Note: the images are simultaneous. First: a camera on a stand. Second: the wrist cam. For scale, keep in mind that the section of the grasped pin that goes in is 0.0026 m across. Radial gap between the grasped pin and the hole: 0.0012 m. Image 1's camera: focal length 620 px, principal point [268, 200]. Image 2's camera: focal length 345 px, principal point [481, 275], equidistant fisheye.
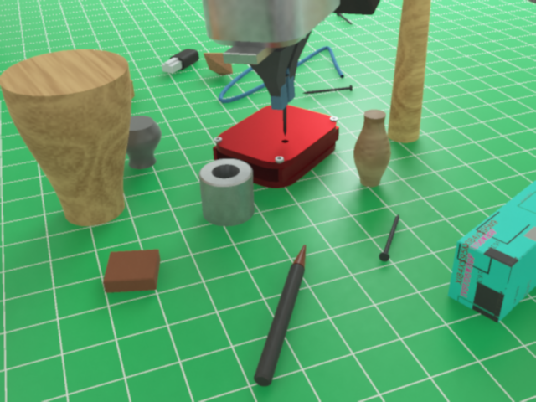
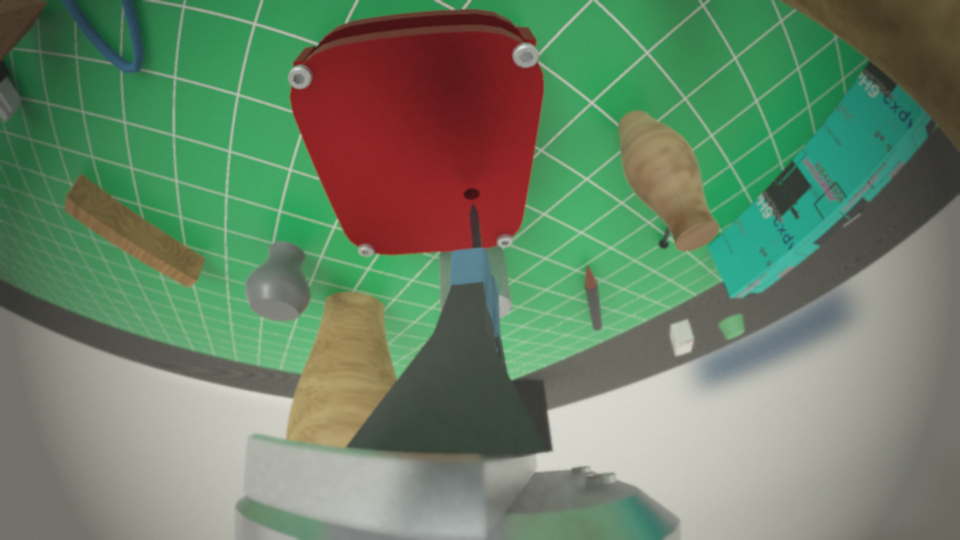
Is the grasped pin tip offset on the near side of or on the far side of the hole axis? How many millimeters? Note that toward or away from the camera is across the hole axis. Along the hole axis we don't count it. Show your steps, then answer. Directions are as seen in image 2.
Image 2: tip at [472, 203], hole at [471, 194]
Image 1: tip at [285, 136], hole at [285, 141]
Let g be the gap along the axis, d the offset away from image 2's camera, and s the offset to the right in image 2
s ≈ 0.1 mm
In image 2 it looks 2.7 mm out along the axis: 0.72 g + 0.7 d = 2.7
In image 1 it looks 3.4 mm out along the axis: 0.89 g - 0.4 d - 0.24 s = 3.4
Solving: g = 3.8 mm, d = -0.1 mm
Final answer: 0.1 mm to the near side
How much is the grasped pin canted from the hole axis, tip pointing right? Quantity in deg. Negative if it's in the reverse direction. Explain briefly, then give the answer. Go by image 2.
Tip at [472, 203]
10 mm back along its center line: [475, 229]
If it were straight, that would be at [475, 229]
The difference has a component of 0.0 px right
At about 3.61 px/mm, that's 0.0 / 3.61 = 0.0 mm
Its back end leans asin(0.0 / 10) = 0° that way
Final answer: 0
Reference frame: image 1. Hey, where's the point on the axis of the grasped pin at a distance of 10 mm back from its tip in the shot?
[284, 122]
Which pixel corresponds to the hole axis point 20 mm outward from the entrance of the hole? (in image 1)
[284, 114]
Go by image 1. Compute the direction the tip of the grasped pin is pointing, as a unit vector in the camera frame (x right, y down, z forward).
[0.03, 0.84, 0.55]
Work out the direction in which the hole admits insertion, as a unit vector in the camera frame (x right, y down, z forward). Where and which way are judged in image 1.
[0.03, 0.84, 0.55]
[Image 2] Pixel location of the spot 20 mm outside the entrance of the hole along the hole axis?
[476, 247]
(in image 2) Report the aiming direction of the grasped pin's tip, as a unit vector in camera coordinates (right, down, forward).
[-0.09, -0.86, 0.51]
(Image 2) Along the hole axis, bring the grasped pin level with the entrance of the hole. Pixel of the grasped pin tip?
[471, 194]
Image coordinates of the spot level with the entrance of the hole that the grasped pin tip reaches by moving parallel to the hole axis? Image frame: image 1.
[285, 141]
